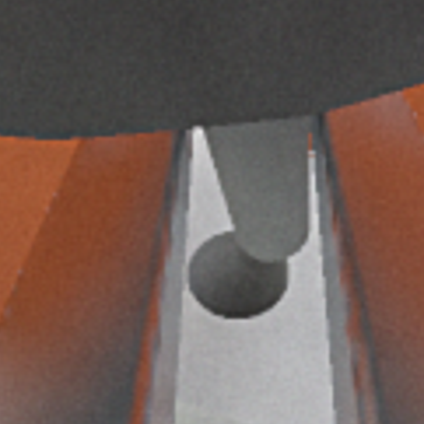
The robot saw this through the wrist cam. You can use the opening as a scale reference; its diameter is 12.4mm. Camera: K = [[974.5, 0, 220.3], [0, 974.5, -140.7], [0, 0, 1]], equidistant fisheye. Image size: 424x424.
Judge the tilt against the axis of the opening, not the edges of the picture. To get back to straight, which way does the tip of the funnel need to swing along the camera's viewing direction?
Toward the camera

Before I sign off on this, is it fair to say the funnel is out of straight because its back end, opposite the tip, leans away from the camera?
No

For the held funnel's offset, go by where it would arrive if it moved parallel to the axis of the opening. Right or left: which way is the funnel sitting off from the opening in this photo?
right

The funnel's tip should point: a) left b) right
a

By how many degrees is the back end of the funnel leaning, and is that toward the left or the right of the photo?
4°, toward the left.

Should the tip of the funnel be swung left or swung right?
It should be swung left.
